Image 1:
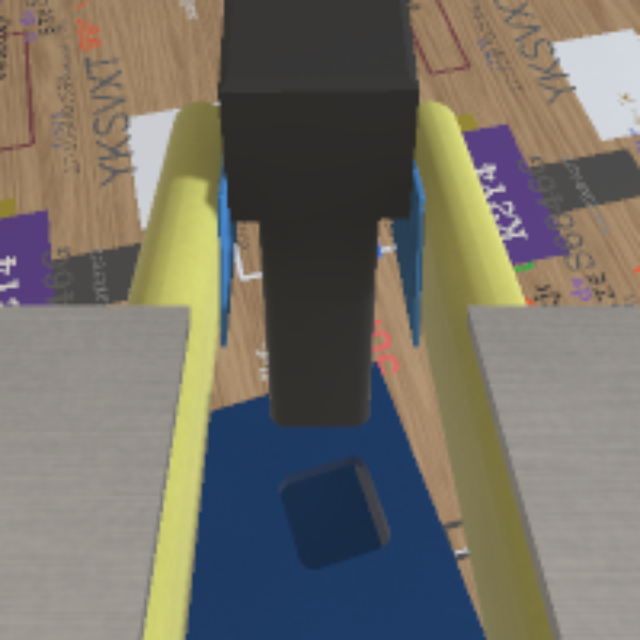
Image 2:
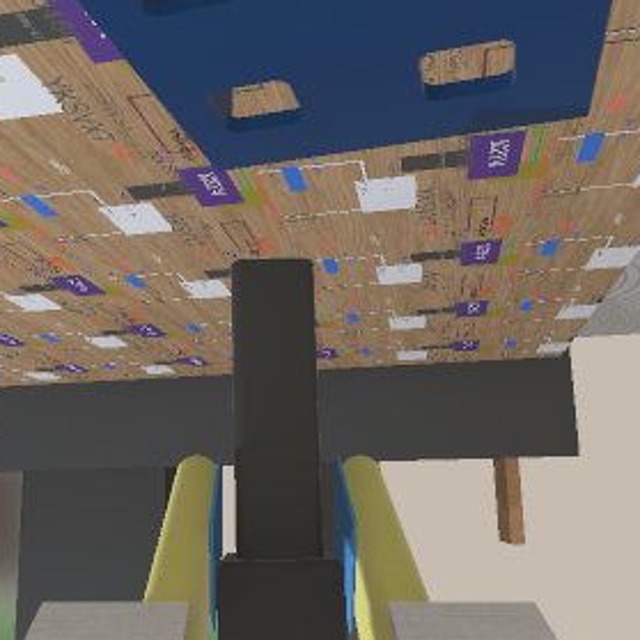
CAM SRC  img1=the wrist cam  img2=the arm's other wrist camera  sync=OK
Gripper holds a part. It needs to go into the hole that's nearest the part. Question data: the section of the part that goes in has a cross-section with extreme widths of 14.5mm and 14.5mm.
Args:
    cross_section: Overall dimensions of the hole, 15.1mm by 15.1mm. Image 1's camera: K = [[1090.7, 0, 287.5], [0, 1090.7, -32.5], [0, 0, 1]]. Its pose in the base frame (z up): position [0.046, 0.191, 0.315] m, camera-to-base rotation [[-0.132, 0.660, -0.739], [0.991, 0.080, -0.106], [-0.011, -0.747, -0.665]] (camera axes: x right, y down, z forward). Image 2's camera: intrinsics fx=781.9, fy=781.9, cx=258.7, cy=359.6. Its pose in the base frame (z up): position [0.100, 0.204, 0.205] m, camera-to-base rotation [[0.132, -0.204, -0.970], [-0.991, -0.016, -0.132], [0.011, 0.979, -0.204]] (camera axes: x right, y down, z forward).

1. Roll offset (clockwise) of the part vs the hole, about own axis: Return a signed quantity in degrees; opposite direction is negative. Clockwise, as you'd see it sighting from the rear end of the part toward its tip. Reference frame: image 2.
17
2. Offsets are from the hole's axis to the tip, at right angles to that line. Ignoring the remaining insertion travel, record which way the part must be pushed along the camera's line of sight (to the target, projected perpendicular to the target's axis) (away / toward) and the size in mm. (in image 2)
Toward, 7 mm
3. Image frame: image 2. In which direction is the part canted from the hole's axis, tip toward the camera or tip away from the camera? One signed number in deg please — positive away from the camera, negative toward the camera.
-2
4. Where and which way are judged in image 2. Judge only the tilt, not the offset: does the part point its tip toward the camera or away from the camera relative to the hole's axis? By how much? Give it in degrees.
2 degrees toward
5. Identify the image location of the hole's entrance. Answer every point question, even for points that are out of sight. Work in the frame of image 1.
[334, 511]
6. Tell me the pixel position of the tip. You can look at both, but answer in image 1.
[319, 382]
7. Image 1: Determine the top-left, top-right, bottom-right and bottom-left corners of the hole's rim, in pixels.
[275, 479], [362, 452], [394, 543], [303, 574]
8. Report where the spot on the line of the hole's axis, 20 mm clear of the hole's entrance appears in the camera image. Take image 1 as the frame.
[336, 455]
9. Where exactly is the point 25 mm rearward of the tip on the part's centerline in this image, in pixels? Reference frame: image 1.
[318, 283]
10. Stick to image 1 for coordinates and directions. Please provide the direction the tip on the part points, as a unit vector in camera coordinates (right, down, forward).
[0.02, 0.77, 0.63]
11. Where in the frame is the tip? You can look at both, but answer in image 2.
[271, 269]
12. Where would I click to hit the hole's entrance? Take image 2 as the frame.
[256, 108]
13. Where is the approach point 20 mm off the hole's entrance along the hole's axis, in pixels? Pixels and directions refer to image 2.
[257, 213]
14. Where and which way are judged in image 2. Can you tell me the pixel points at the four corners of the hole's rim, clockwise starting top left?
[201, 94], [286, 79], [307, 121], [230, 134]
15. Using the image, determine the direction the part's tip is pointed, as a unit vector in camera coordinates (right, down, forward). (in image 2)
[-0.02, -0.99, 0.16]
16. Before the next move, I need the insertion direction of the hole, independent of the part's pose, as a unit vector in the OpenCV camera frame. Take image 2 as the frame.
[-0.01, -0.98, 0.20]
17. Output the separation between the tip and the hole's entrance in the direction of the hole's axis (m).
0.028
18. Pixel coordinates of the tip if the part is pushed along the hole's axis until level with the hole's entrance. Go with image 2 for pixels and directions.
[269, 128]
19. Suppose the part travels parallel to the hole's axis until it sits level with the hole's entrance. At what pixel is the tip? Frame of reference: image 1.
[317, 464]
